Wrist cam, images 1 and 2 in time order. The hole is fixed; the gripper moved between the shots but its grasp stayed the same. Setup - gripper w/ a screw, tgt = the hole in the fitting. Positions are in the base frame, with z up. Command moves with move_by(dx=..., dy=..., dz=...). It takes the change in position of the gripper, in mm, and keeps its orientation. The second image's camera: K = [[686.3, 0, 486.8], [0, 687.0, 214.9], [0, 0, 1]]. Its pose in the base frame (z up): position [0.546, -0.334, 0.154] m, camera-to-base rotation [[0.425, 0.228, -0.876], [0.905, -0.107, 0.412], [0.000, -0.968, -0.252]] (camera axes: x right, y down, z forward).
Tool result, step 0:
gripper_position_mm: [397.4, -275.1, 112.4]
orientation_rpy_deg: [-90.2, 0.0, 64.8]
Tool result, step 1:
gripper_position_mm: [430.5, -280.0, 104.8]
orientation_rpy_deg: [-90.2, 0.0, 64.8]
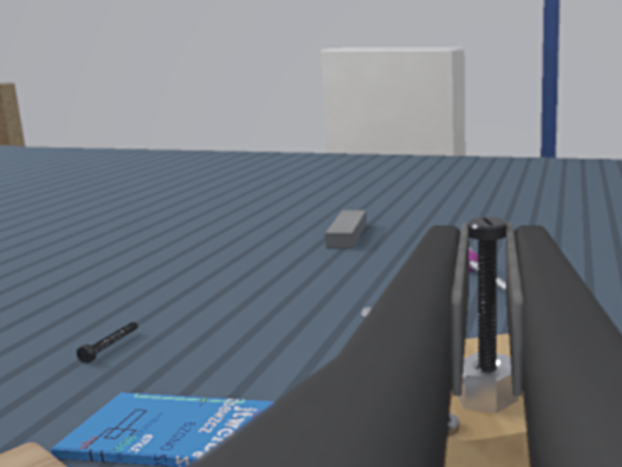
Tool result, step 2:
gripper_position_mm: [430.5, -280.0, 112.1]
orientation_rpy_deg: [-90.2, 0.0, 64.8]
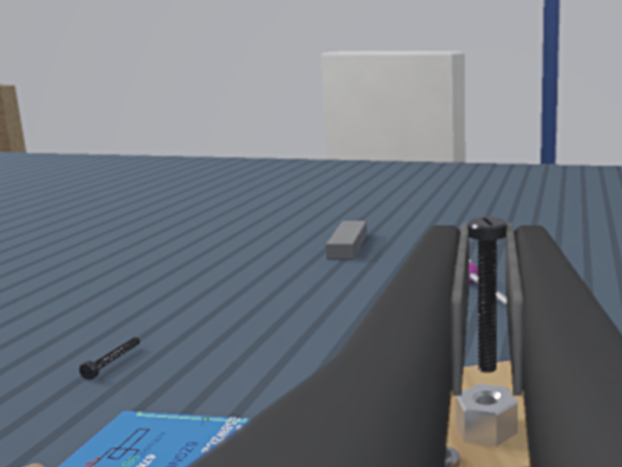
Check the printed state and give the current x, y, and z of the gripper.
[430.5, -280.0, 112.1]
